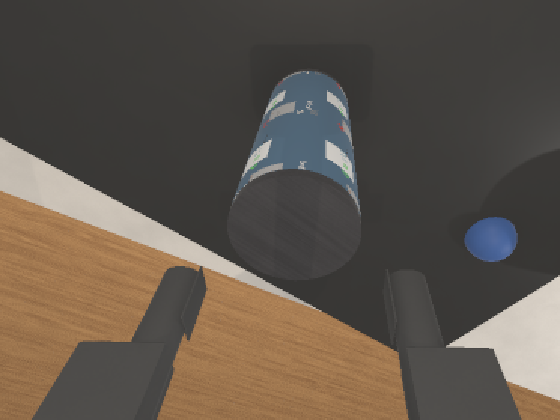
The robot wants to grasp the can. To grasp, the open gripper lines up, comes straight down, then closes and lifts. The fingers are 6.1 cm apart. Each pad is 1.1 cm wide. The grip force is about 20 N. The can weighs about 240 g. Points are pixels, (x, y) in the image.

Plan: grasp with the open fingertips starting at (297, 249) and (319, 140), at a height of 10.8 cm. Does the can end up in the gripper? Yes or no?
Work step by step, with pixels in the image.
Way in: clear.
The fingers overlap it by 2.6 cm from their tips.
Width at the pads: 5.2 cm
Once gripped, the pads press on it head-on.
Weight: about 240 g
Center of mass: (303, 153), 0.4 cm horizontally from the middle of where it's gripped
The pads can hold that.
Answer: Yes
